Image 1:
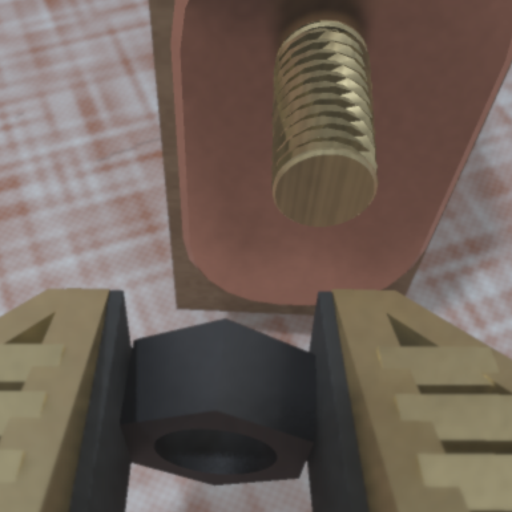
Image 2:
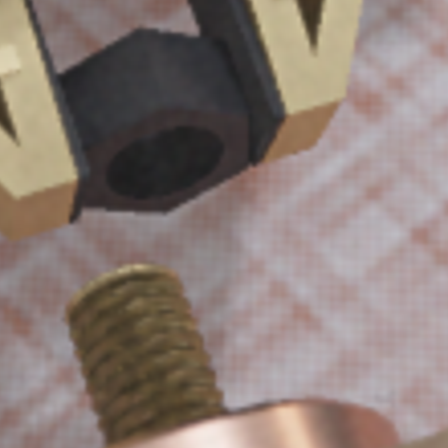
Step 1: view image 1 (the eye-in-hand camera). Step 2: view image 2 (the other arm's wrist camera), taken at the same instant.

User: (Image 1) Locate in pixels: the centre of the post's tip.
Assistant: (324, 193)

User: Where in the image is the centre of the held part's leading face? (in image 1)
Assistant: (223, 369)

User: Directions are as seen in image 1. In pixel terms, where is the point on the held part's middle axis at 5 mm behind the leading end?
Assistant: (217, 430)

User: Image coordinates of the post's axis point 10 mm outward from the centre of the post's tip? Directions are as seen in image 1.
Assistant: (327, 304)

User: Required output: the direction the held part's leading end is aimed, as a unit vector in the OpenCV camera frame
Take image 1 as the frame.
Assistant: [0.10, -0.91, 0.41]

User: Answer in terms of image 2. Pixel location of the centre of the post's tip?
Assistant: (121, 294)

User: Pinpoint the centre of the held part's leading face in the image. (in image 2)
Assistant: (164, 163)

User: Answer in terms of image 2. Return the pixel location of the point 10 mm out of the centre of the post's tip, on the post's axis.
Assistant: (77, 166)

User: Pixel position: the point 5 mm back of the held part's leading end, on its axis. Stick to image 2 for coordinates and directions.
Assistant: (146, 107)

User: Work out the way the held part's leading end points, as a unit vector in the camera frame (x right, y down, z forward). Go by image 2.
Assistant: [0.29, 0.77, -0.57]

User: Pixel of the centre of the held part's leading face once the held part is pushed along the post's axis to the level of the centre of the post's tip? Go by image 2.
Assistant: (219, 308)

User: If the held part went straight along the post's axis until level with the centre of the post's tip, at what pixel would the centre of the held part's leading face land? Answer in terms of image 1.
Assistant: (230, 243)

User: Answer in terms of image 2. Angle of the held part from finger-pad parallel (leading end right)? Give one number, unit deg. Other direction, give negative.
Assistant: -5

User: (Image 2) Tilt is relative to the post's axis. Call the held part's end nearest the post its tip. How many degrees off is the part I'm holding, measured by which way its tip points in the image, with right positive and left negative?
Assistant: -2°

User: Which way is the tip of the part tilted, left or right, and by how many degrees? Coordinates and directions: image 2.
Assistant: Left, 2 degrees

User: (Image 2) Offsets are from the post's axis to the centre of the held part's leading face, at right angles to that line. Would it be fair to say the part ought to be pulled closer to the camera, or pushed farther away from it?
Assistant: pulled

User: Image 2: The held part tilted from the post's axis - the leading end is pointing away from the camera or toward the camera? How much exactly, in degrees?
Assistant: Toward, 1 deg

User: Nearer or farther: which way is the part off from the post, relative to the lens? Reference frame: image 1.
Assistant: Farther

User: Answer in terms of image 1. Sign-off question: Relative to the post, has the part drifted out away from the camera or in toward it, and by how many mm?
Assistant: Out away from the camera, 5.4 mm
